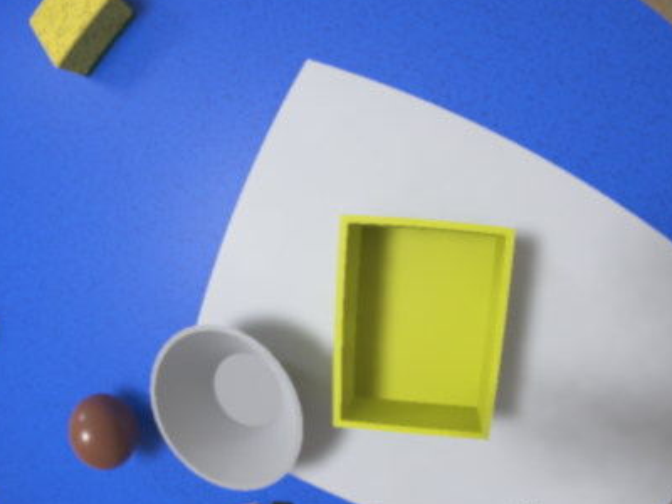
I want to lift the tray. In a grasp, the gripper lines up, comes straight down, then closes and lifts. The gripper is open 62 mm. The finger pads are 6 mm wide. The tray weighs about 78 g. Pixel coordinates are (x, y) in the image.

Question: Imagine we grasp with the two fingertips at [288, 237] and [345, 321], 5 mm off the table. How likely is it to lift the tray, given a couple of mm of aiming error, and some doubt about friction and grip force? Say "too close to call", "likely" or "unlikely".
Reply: unlikely
